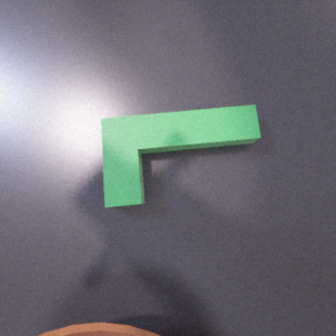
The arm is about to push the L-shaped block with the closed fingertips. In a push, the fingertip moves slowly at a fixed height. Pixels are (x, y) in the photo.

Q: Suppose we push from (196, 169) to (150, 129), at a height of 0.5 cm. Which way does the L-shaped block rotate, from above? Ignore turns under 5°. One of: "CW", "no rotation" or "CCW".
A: CCW
